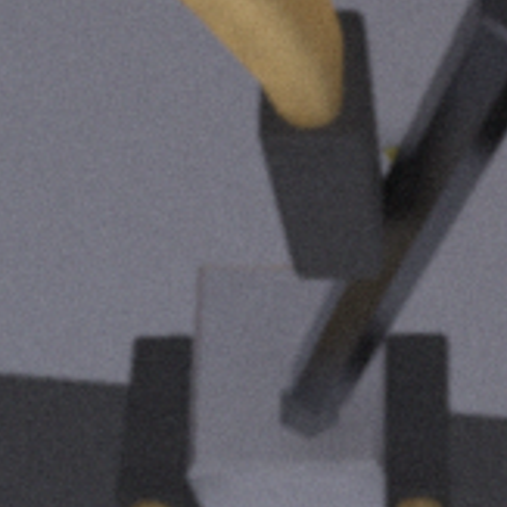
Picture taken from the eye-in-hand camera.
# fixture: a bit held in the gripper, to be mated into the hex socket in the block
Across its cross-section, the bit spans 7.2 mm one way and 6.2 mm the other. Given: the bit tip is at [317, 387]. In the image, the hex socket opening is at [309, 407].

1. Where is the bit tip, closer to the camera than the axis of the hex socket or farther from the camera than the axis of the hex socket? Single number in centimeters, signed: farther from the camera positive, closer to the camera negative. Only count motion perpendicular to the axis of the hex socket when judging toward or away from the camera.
+0.01

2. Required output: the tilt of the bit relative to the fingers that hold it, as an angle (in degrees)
19 deg

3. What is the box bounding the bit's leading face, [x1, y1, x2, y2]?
[292, 363, 341, 412]

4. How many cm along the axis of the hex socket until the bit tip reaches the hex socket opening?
0.50 cm

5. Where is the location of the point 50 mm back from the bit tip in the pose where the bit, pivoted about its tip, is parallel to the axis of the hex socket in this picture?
[265, 135]

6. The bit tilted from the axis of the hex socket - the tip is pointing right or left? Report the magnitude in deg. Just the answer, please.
left, 18 deg

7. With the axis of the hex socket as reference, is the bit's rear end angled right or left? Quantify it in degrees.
right, 18 deg

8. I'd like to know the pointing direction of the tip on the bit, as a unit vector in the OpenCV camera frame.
[-0.33, 0.39, 0.86]

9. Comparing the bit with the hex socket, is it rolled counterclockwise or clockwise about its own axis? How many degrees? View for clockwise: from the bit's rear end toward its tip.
clockwise, 2 deg

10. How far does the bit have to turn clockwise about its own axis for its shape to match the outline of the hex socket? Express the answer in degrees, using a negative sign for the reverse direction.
-2

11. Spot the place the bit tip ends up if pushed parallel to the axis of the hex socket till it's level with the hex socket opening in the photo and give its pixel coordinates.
[320, 404]
